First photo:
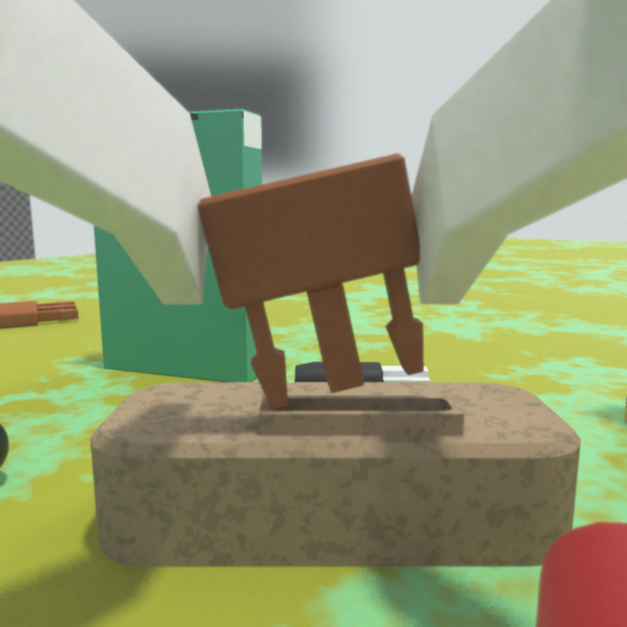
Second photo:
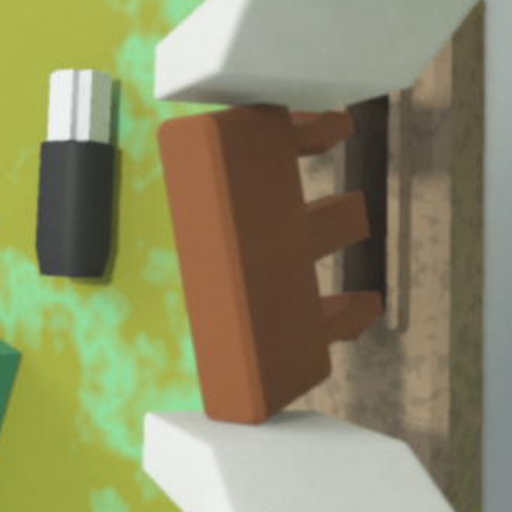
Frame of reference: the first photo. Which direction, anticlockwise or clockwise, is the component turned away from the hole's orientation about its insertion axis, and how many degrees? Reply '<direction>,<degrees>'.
anticlockwise,5
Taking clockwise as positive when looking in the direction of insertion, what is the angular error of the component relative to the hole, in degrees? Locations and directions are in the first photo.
-5°
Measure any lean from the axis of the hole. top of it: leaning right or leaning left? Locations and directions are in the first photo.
left
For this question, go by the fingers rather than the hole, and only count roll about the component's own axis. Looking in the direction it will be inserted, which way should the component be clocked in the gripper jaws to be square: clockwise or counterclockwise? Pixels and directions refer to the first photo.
Clockwise
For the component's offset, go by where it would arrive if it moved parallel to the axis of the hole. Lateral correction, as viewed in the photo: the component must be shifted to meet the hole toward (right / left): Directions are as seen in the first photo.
Right
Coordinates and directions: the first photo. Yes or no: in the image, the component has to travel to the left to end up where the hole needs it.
No
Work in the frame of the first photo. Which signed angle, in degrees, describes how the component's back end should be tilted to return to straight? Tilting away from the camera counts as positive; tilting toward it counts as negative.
+3°
